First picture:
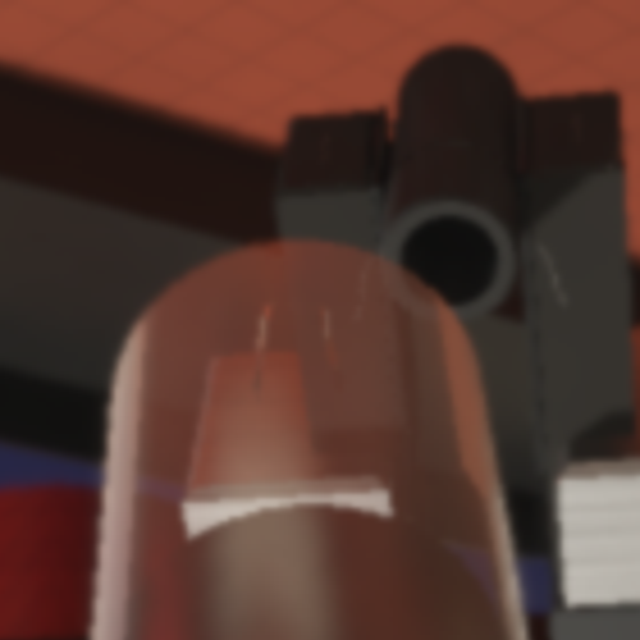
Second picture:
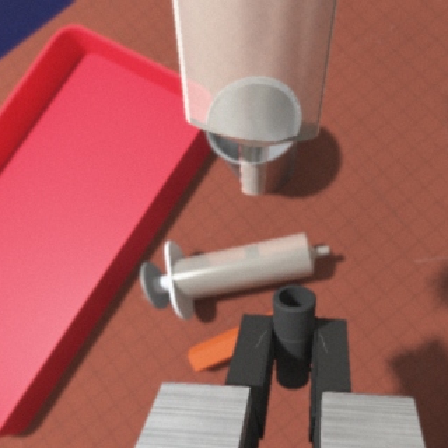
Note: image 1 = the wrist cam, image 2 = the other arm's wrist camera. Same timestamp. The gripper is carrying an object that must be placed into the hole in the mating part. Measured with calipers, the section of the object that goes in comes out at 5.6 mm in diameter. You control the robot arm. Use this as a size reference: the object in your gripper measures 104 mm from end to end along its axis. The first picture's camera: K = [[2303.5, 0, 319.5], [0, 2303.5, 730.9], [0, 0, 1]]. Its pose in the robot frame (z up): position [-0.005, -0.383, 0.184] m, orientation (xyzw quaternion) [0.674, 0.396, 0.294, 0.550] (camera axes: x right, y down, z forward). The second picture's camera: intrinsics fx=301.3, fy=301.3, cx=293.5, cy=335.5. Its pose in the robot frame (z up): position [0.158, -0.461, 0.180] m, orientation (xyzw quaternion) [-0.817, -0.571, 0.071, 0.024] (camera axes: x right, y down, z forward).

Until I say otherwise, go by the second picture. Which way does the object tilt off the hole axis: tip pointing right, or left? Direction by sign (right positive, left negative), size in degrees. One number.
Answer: -6
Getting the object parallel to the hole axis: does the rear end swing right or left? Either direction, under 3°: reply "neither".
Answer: Left
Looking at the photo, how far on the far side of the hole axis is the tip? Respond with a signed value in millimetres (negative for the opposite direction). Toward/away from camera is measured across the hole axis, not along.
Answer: 7.9
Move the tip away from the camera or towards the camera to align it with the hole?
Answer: Towards
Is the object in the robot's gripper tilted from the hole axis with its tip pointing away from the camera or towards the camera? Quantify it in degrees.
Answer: Away, 1°
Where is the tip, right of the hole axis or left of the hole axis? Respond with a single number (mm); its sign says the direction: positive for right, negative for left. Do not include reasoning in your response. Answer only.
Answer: -8.5
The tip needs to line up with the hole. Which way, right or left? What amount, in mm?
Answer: Right, 8.5 mm
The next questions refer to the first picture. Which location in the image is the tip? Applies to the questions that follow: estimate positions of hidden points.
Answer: (294, 323)
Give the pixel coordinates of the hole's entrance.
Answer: (449, 261)
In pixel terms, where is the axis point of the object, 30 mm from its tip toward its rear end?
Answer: (305, 568)
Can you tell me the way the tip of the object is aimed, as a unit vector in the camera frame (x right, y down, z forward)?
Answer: [-0.03, -0.61, 0.79]
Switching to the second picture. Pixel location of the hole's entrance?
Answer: (294, 296)
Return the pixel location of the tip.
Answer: (253, 191)
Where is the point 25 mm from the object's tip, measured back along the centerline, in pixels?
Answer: (256, 17)
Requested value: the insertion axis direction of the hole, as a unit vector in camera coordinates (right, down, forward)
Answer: [-0.02, 0.72, 0.70]
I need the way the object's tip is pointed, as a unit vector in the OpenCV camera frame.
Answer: [-0.11, 0.70, 0.70]
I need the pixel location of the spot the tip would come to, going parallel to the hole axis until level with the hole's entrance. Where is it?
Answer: (259, 278)
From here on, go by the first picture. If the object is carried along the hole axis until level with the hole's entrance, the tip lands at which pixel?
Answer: (316, 188)
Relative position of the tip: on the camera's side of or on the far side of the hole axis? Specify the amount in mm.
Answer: Camera's side, 4.8 mm
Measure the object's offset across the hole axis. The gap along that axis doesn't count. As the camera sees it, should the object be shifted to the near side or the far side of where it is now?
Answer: the far side
